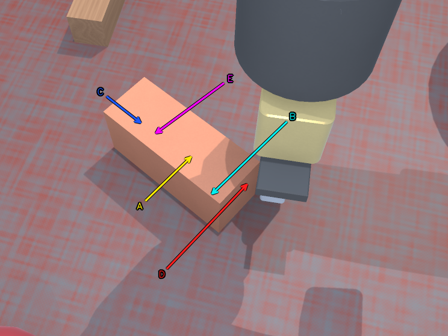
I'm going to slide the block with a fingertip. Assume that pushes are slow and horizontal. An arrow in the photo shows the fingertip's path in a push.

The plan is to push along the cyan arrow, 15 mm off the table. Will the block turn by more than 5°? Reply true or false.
true
